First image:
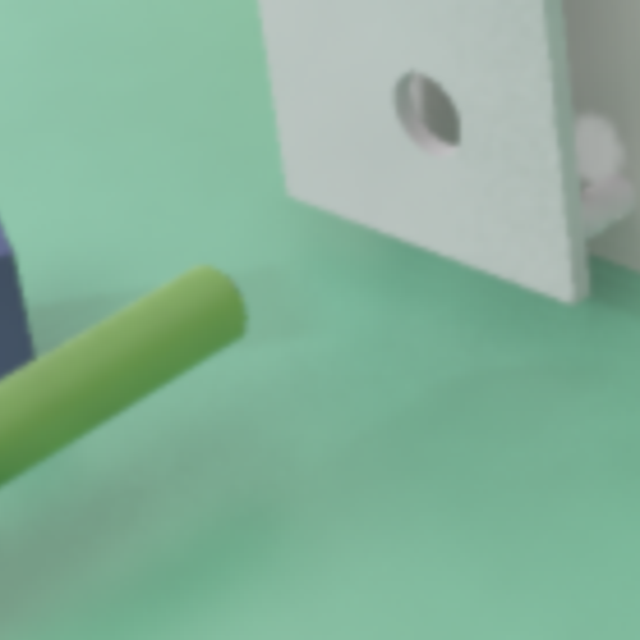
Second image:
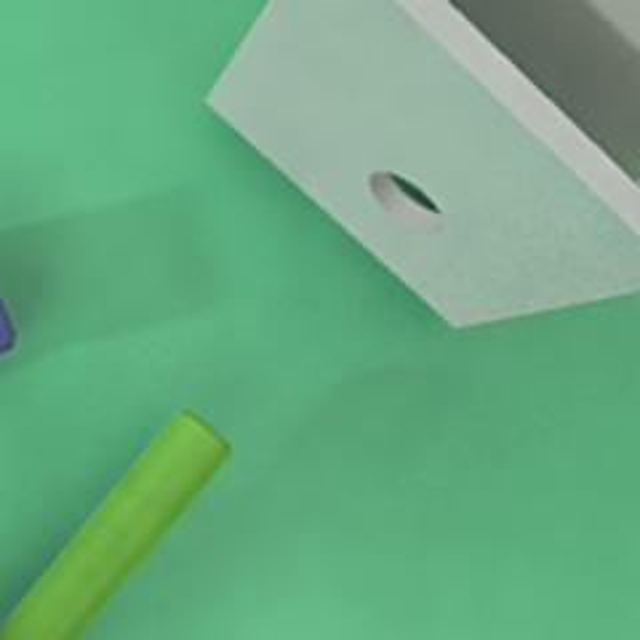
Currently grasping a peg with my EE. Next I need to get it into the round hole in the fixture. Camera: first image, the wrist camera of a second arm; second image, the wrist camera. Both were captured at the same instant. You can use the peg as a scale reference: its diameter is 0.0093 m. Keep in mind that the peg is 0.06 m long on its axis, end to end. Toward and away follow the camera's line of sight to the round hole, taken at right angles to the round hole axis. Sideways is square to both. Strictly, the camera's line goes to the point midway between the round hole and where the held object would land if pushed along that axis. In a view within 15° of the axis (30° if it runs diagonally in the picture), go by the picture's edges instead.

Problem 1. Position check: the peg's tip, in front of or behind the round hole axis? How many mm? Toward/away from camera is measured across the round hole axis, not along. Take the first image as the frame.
Behind, 4.3 mm
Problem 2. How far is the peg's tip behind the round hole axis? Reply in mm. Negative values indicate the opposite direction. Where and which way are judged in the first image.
4.3
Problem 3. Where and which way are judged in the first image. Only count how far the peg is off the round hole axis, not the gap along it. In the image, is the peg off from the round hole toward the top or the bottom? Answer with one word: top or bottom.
bottom
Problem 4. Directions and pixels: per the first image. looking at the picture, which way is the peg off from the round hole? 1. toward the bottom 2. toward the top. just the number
1
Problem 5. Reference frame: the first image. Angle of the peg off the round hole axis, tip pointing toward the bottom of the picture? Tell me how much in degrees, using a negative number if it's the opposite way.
0
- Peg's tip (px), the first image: [222, 299]
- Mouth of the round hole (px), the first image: [427, 114]
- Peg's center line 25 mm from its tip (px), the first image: [43, 408]
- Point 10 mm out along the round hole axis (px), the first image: [365, 150]
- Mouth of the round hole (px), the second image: [405, 203]
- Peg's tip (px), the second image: [207, 428]
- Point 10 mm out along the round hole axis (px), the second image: [348, 273]
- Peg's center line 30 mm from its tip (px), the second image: [63, 603]
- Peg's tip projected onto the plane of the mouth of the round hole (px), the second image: [382, 217]
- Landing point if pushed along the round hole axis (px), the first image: [435, 172]
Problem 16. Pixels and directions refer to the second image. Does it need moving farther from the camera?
No.
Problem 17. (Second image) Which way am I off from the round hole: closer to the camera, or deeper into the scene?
Deeper into the scene.
